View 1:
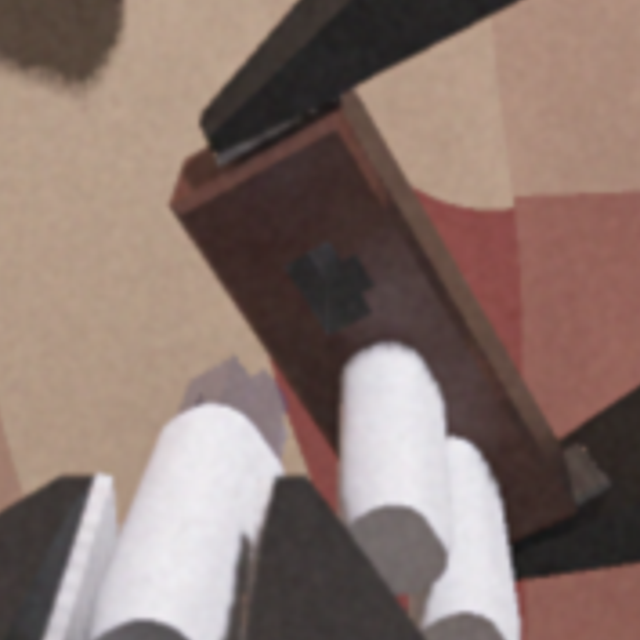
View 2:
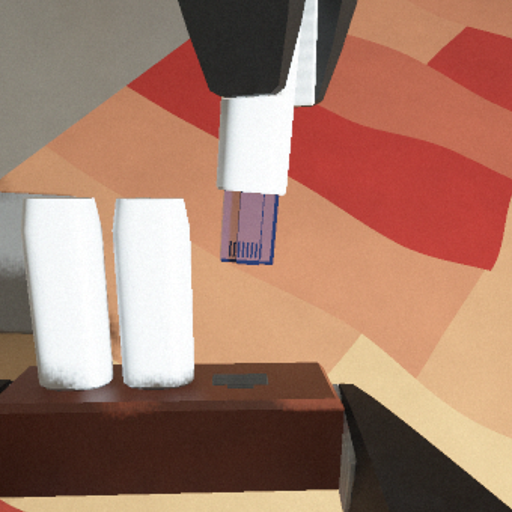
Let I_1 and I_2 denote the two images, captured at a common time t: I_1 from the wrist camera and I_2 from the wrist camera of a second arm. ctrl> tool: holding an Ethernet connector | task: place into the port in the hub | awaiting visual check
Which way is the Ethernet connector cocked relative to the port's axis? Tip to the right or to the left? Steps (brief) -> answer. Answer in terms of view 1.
Tip at [239, 404]
30 mm back along its center line: [199, 537]
If it were straight, that would be at [215, 552]
The difference has a component of 17.0 px to the left
At about 9.89 px/mm, that's 17.0 / 9.89 = 1.7 mm
Its tail end leans asin(1.7 / 30) = 3° that way, so its tip points to the right
=> Right

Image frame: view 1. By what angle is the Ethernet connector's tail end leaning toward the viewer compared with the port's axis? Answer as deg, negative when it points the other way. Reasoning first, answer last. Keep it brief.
Tip at [239, 404]
30 mm back along its center line: [199, 537]
If it were straight, that would be at [215, 552]
The difference has a component of 12.8 px toward the viewer
At about 8.07 px/mm, that's 12.8 / 8.07 = 1.6 mm
Its tail end leans asin(1.6 / 30) = 3° that way, so its tip points away from the viewer
=> 3

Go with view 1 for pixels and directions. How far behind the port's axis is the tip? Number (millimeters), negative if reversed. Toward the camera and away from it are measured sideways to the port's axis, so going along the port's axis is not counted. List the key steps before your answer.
View 1: tip at [239, 404], port at [328, 289]
View 2: tip at [245, 261], port at [240, 379]
Let g be the gap along the axis, d the offset away from view 1's camera, and s the offset to the right in view 1
s ≈ -9.7 mm
In view 1 it looks 14.4 mm out along the axis: 0.42 g + 0.9 d + 0.06 s = 14.4
In view 2 it looks 26.4 mm out along the axis: 0.94 g + 0.2 d - 0.28 s = 26.4
Solving: g = 24.0 mm, d = 5.4 mm
=> 5.4

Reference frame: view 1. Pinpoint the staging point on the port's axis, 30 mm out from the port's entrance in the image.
[322, 400]

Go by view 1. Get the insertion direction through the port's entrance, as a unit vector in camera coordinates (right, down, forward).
[0.02, -0.48, 0.88]

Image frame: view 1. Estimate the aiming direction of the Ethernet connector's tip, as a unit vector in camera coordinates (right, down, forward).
[0.07, -0.43, 0.90]

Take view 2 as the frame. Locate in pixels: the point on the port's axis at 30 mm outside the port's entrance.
[239, 240]

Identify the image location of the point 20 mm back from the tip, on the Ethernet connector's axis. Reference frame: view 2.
[252, 167]

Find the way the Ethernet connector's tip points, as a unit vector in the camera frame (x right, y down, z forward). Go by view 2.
[-0.08, 0.95, 0.29]

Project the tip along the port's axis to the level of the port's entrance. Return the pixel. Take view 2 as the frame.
[245, 363]

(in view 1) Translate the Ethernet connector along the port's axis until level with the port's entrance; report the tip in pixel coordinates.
[253, 316]

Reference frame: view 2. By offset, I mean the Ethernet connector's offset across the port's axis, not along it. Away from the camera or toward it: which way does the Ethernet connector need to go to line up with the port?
toward

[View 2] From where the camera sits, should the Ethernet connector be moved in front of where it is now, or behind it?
in front
